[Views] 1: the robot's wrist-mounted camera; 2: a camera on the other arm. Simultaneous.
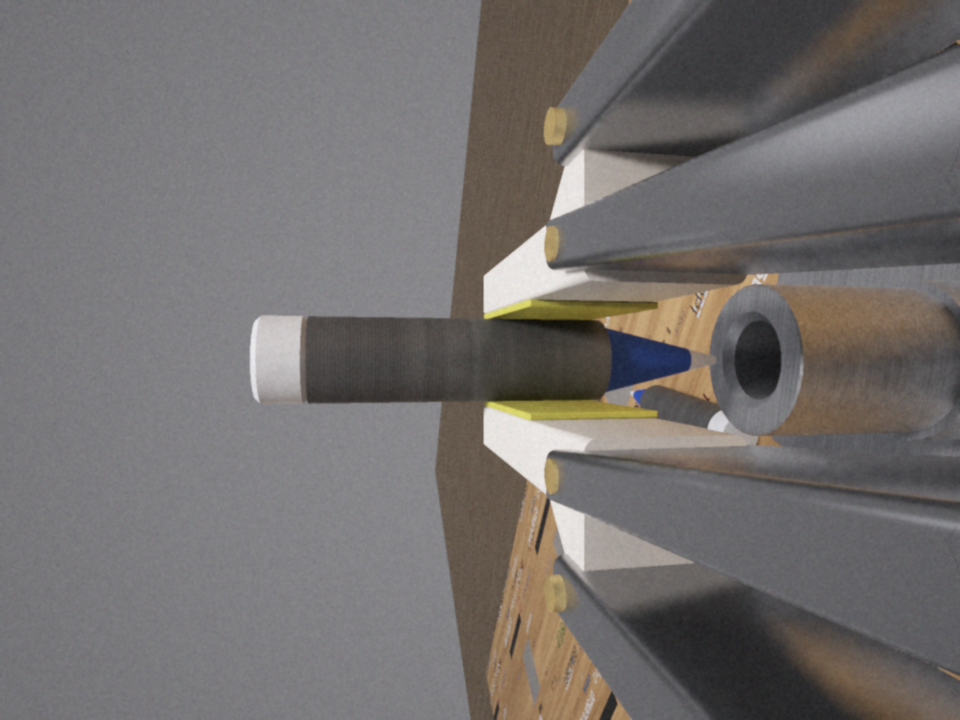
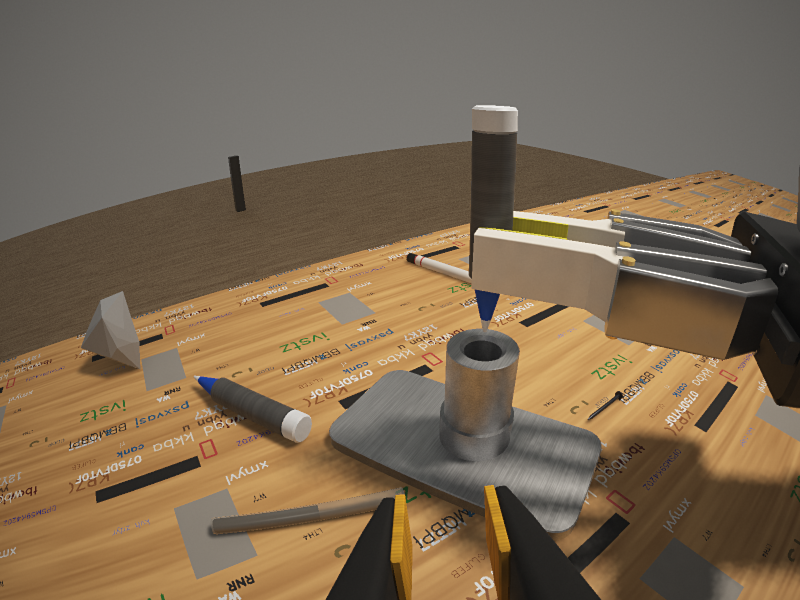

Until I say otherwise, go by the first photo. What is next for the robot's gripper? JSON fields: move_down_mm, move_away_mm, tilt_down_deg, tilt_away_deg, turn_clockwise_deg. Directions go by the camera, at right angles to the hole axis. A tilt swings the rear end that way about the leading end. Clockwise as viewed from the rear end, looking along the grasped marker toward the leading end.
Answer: {"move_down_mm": 0.0, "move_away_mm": 0.1, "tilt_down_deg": 0, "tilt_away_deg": 0, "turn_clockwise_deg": 0}
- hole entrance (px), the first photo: (749, 360)
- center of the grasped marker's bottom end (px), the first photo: (714, 360)
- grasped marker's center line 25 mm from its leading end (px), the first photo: (609, 360)
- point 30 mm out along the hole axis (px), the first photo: (626, 360)
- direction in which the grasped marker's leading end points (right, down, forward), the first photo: [0.98, 0.00, 0.19]
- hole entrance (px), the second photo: (483, 347)
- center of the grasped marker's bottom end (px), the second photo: (484, 331)
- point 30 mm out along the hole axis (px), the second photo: (487, 289)
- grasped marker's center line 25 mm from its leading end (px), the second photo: (488, 281)
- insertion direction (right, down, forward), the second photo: [0.03, 0.88, 0.47]
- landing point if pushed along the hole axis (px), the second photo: (483, 347)
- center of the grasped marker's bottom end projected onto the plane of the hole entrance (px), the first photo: (750, 360)
